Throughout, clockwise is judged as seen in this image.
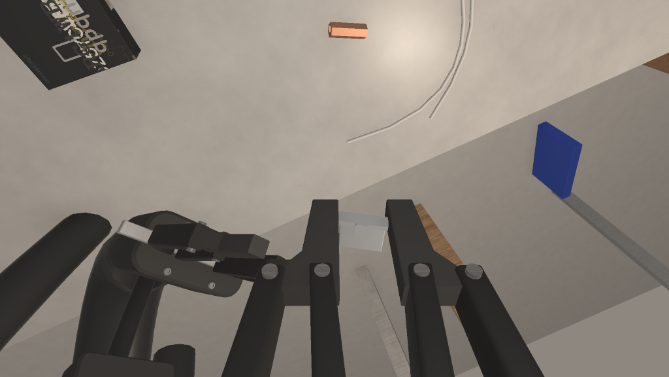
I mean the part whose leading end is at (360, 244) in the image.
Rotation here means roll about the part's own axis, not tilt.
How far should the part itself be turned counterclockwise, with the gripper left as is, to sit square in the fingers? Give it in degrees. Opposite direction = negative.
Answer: 8.9

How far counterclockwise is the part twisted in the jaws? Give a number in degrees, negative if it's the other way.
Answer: -8.9
